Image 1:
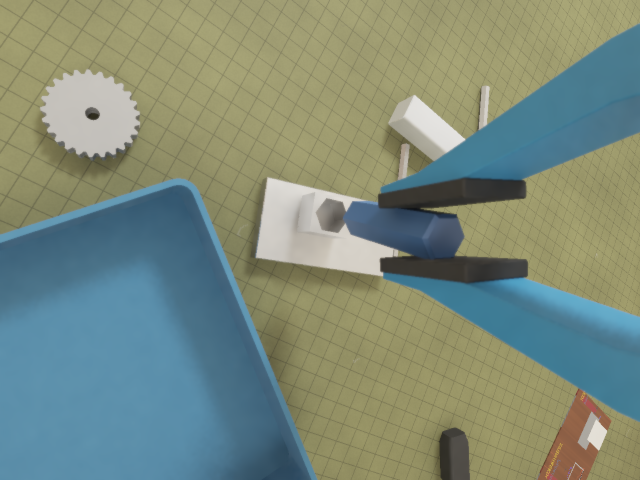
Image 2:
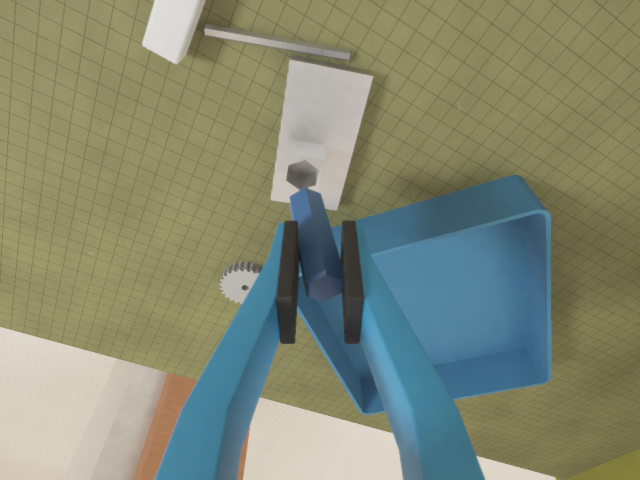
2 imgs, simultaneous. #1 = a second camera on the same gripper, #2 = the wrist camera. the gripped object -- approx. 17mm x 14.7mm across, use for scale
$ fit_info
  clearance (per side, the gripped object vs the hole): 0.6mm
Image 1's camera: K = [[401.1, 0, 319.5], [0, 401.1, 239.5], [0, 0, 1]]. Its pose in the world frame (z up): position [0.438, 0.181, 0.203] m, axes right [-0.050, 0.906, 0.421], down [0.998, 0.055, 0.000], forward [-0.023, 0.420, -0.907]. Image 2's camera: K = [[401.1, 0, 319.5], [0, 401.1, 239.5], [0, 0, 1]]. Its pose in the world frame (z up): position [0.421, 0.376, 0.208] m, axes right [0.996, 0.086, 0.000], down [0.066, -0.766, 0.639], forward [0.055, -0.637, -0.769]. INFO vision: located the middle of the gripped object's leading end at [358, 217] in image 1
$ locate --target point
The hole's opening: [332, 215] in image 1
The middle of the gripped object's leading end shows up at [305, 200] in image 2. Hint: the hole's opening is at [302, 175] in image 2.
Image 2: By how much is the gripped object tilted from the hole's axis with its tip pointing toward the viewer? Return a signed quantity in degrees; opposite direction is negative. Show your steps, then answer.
Tip at [305, 200]
50 mm back along its center line: [323, 276]
If it were straight, that would be at [301, 275]
The difference has a component of 1.0 px away from the viewer
At about 1.88 px/mm, that's 1.0 / 1.88 = 0.5 mm
Its tail end leans asin(0.5 / 50) = 1° that way, so its tip points toward the viewer
Answer: +1
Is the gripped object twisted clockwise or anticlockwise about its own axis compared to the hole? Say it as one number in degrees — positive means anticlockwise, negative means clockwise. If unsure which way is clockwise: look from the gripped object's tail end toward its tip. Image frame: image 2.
+11
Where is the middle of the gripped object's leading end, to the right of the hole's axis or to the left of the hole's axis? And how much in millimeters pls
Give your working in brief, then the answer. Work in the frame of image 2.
Tip at [305, 200], hole at [302, 175]
Gap along the axis ≈ 24.4 mm
Pushed straight in, it lands at [306, 174]
Its miss has a component of 4.1 px to the right
Scale that way ≈ 1.93 px/mm
Offset = 4.1 / 1.93 = 2.1 mm
Answer: right, 2.1 mm
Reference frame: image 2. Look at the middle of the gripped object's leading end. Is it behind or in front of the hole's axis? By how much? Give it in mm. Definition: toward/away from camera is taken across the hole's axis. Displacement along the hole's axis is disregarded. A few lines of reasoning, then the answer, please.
Image 2: tip at [305, 200], hole at [302, 175]
Image 1: tip at [358, 217], hole at [332, 215]
Let g be the gap along the axis, d the offset away from image 2's camera, and s the offset to the right in image 2
s ≈ 2.1 mm
In image 2 it looks 11.8 mm out along the axis: 0.51 g + 0.86 d - 0.01 s = 11.8
In image 1 it looks 11.4 mm out along the axis: 0.45 g - 0.88 d - 0.16 s = 11.4
Solving: g = 24.5 mm, d = -0.8 mm
Answer: in front, 0.8 mm
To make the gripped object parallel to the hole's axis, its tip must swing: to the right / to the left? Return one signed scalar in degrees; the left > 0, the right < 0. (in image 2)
-9
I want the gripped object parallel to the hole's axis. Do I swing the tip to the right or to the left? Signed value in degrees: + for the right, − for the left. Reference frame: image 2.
+9
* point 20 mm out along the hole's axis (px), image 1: [352, 213]
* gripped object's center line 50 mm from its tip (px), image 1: [433, 235]
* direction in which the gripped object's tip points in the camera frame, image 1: [-0.40, -0.16, 0.90]
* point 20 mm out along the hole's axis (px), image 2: [300, 196]
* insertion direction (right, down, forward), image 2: [0.00, -0.64, 0.77]
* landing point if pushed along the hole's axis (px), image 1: [333, 220]
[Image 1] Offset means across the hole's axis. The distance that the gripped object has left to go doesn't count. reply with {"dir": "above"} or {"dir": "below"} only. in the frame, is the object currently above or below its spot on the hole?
{"dir": "below"}
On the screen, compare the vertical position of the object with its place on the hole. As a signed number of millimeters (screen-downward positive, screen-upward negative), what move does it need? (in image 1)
-2.2 mm
